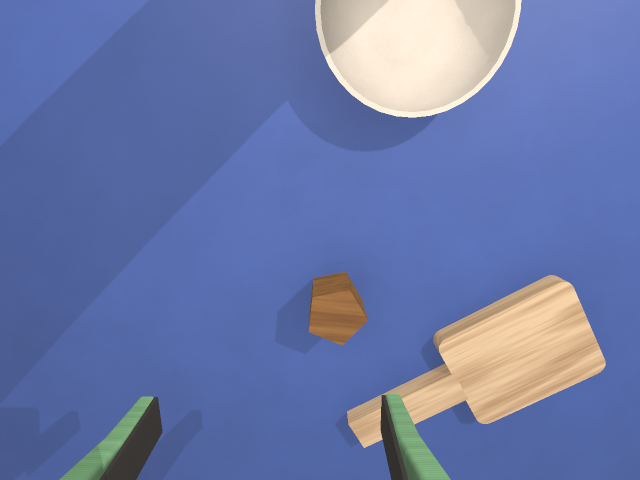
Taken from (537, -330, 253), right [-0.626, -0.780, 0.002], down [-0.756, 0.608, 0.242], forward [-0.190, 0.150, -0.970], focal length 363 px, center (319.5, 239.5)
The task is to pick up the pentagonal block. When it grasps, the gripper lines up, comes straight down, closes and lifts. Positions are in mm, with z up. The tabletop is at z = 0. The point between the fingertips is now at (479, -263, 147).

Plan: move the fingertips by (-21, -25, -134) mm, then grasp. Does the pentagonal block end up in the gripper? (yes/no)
yes
